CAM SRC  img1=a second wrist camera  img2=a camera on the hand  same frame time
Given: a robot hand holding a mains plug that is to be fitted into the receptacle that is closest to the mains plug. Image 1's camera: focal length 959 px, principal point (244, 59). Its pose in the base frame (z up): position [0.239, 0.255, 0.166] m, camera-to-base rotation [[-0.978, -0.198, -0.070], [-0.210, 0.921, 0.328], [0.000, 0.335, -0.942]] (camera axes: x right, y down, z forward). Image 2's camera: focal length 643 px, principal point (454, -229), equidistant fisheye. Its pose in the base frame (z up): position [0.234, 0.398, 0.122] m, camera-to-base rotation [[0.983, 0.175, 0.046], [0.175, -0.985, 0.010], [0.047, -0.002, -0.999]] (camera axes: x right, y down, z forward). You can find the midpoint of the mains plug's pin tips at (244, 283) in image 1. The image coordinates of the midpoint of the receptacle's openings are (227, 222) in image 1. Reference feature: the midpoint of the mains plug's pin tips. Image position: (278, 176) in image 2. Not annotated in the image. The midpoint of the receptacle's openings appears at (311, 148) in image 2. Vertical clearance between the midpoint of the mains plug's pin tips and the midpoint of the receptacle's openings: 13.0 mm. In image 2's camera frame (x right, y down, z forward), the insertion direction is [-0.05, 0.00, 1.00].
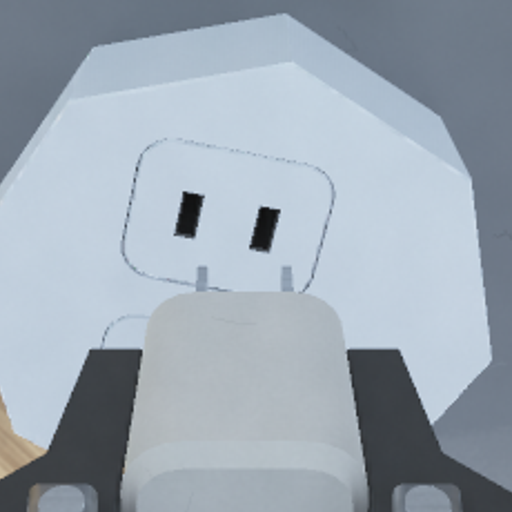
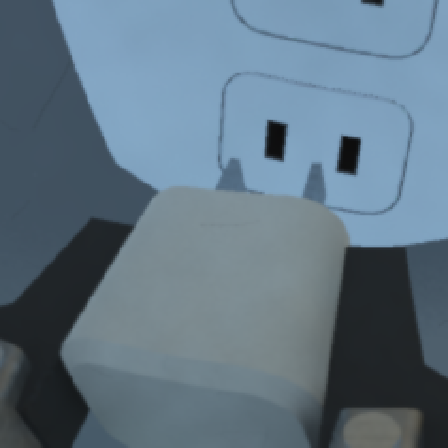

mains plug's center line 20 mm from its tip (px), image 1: (244, 366)
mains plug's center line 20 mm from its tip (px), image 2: (249, 259)
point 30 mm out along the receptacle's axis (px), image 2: (279, 263)
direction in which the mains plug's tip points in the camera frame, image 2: [-0.05, 0.00, 1.00]
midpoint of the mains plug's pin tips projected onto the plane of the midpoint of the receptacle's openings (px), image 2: (293, 133)
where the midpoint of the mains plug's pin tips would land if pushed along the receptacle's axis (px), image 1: (244, 239)
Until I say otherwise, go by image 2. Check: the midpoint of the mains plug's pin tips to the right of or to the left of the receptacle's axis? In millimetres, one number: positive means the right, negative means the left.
-3.8
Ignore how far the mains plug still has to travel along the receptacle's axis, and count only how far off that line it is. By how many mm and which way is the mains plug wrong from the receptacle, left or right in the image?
3.8 mm left
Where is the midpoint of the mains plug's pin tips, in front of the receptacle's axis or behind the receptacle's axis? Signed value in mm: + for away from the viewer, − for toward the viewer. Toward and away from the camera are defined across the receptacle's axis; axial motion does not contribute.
-1.9
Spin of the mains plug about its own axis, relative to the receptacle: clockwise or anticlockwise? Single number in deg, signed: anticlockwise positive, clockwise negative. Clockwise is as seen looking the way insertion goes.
12
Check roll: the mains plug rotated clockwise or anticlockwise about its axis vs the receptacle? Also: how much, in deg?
anticlockwise, 12°
